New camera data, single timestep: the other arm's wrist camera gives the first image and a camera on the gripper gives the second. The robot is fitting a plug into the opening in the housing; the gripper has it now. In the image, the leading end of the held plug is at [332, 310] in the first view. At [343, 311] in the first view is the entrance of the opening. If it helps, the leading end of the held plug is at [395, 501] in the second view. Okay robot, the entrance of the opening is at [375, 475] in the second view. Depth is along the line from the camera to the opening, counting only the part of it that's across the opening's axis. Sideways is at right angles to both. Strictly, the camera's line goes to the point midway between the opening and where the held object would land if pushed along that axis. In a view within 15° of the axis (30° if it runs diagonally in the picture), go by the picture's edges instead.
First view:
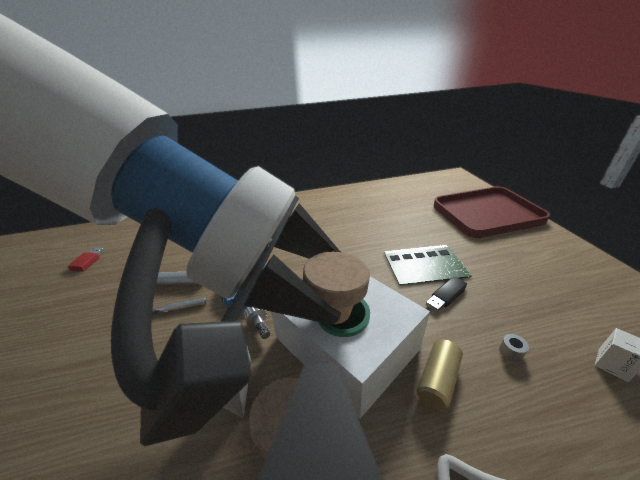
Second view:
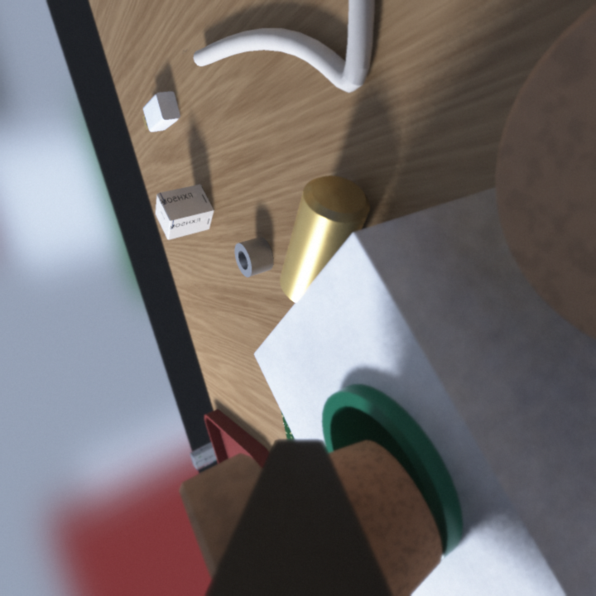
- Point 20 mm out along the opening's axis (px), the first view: [343, 290]
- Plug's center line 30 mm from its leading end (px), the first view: [335, 277]
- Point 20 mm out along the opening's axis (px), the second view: [296, 527]
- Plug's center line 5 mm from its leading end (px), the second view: [374, 514]
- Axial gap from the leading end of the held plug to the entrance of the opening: 2 mm
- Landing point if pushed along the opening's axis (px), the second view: [401, 497]
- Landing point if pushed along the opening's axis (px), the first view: [332, 311]
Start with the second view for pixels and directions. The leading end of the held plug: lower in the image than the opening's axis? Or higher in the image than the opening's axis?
Lower
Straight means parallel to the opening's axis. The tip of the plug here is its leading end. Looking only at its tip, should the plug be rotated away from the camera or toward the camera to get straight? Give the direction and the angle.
Away from the camera, 6°
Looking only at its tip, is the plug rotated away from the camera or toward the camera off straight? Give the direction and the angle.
Toward the camera, 6°
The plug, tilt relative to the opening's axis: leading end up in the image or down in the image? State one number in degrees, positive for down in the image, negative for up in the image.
2
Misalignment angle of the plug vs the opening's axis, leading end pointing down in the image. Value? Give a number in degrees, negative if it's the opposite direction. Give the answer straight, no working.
2
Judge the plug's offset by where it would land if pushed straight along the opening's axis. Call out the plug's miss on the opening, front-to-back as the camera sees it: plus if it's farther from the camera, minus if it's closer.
-5 mm
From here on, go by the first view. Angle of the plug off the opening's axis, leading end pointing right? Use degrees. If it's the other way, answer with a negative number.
-5
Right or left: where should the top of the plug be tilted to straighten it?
left
